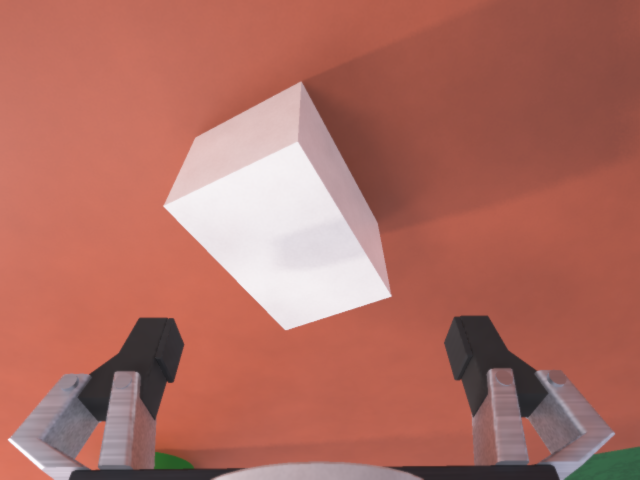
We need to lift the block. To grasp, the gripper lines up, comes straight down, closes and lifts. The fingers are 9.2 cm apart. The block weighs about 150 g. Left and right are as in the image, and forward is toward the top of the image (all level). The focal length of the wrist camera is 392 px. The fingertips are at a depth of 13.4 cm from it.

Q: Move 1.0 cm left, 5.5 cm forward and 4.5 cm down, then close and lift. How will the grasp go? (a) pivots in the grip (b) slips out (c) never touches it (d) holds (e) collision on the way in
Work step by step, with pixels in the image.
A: Open fingertips: [144, 119] and [420, 119]
Their height above the table: 1.9 cm
Way in: clear.
The fingers overlap it by 2.6 cm from their tips.
They meet a corner or a slope.
That's too steep for friction to hold.
Answer: b
